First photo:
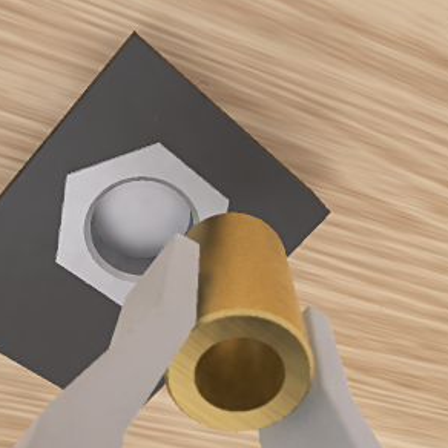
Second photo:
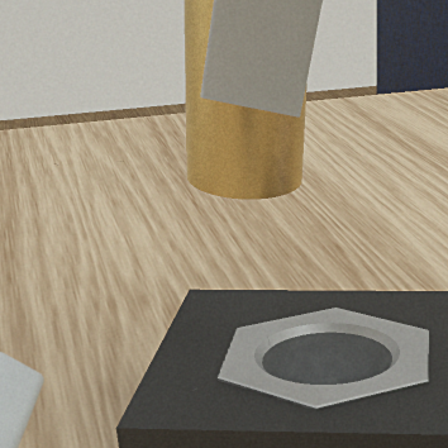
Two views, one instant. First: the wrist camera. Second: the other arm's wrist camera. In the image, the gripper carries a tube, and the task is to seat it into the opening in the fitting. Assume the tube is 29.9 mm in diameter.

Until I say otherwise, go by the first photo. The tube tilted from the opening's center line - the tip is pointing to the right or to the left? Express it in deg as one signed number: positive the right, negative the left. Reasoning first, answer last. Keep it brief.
Tip at (231, 263)
30 mm back along its center line: (235, 322)
If it were straight, that would be at (251, 320)
The difference has a component of 16.0 px to the left
At about 4.39 px/mm, that's 16.0 / 4.39 = 3.6 mm
Its tail end leans asin(3.6 / 30) = 7° that way, so its tip points to the right
=> +7
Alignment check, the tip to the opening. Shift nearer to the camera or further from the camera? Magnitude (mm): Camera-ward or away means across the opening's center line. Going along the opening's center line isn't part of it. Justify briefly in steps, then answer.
The first photo: tip at (231, 263), opening at (143, 231)
The second photo: tip at (244, 177), opening at (327, 352)
Let g be the gap along the axis, d the offset away from the first photo's camera, and s the offset to the right in the first photo
s ≈ 24.5 mm
In the first photo it looks 9.5 mm out along the axis: 0.38 g + 0.91 d - 0.15 s = 9.5
In the second photo it looks 45.7 mm out along the axis: 0.91 g + 0.3 d + 0.3 s = 45.7
Solving: g = 43.3 mm, d = -3.6 mm
=> 3.6 mm further
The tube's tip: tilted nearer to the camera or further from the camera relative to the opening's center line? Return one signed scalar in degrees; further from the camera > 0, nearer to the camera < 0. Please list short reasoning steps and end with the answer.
Tip at (231, 263)
30 mm back along its center line: (235, 322)
If it were straight, that would be at (251, 320)
The difference has a component of 0.1 px further from the camera
At about 3.75 px/mm, that's 0.1 / 3.75 = 0.0 mm
Its tail end leans asin(0.0 / 30) = 0° that way
=> 0
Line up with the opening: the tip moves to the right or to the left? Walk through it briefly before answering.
Tip at (231, 263), opening at (143, 231)
Gap along the axis ≈ 43.6 mm
Pushed straight in, it lands at (211, 208)
Its miss has a component of 72.2 px to the right
Scale that way ≈ 2.95 px/mm
Offset = 72.2 / 2.95 = 24.5 mm
=> Left
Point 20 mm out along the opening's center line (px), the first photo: (144, 256)
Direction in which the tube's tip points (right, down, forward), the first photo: [-0.04, -0.40, 0.91]
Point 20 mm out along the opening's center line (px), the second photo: (325, 281)
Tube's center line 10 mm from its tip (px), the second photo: (245, 139)
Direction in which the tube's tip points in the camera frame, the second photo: [-0.06, 0.81, 0.59]
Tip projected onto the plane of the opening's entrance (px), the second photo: (254, 332)
